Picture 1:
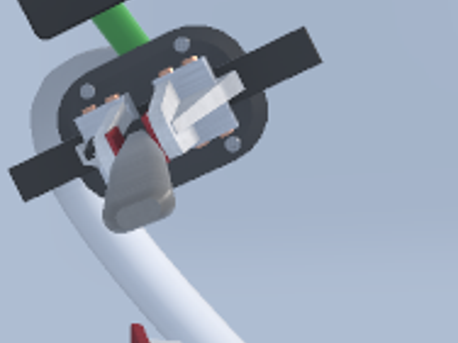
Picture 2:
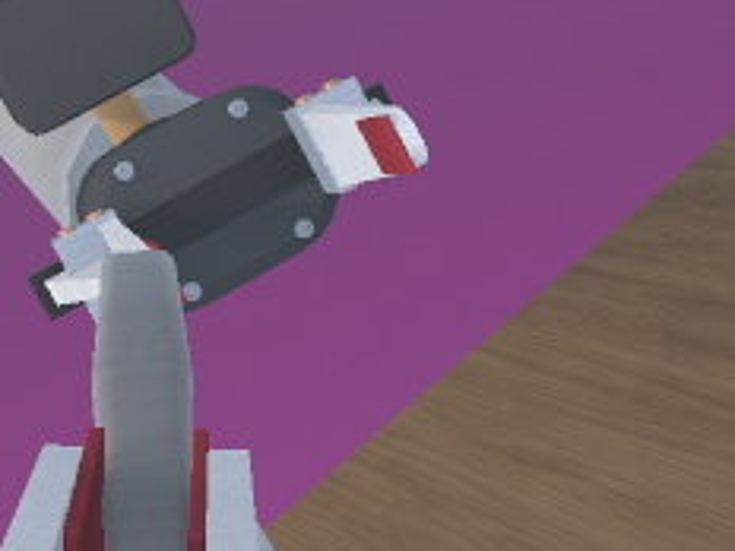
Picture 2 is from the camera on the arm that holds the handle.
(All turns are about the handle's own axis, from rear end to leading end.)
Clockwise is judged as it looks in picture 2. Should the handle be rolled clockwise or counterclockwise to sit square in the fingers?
Clockwise
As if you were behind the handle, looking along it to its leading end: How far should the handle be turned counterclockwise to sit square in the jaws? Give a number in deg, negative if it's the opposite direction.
-4
